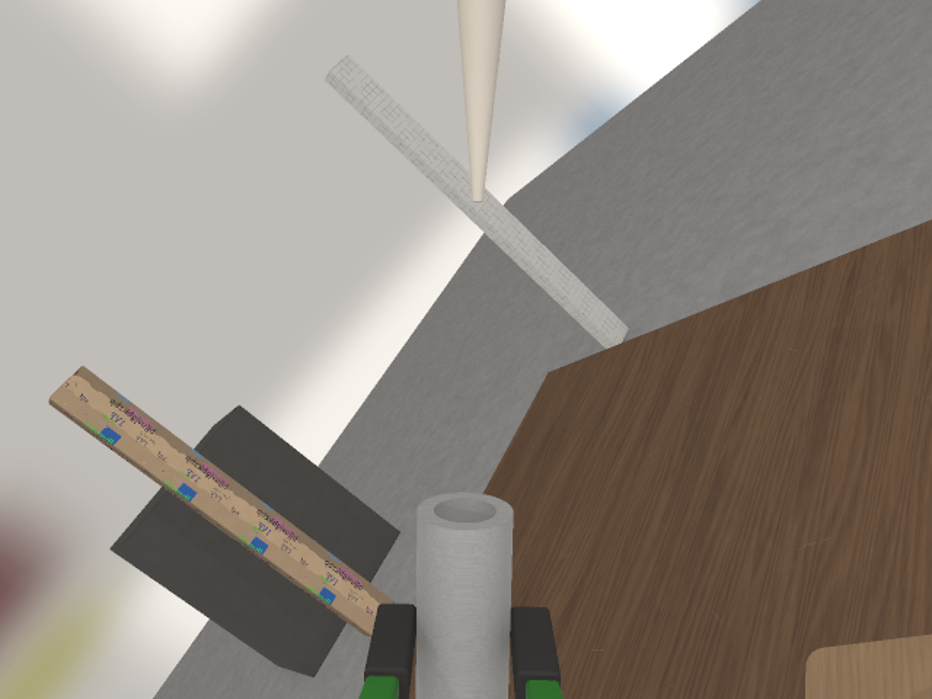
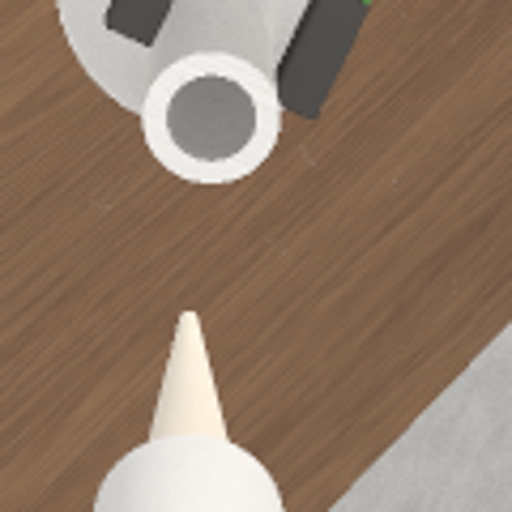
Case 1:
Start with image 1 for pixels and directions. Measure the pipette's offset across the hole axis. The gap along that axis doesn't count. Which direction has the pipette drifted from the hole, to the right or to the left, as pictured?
It has drifted to the right.
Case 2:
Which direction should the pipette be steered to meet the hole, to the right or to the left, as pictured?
It should be steered to the left.
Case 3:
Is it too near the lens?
No
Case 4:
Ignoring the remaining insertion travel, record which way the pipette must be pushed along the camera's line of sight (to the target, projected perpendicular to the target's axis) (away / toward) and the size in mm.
Toward, 4.6 mm
